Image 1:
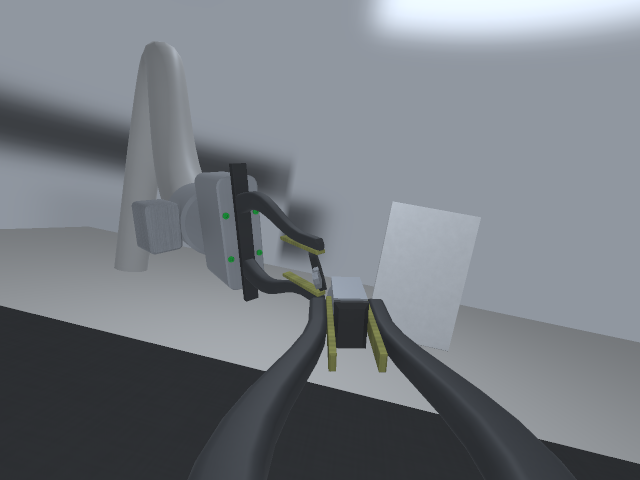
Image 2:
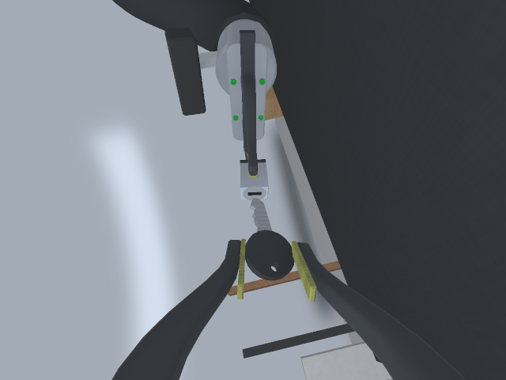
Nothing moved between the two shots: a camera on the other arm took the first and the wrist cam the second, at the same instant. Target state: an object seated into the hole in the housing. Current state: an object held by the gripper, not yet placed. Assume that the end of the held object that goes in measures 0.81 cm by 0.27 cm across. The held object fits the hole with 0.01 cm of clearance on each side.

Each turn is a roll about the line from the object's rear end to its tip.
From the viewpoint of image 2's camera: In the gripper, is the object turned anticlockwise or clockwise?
Clockwise
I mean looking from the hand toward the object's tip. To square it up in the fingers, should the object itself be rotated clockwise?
No
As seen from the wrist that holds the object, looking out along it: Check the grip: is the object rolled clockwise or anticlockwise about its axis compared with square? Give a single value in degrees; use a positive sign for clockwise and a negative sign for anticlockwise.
16
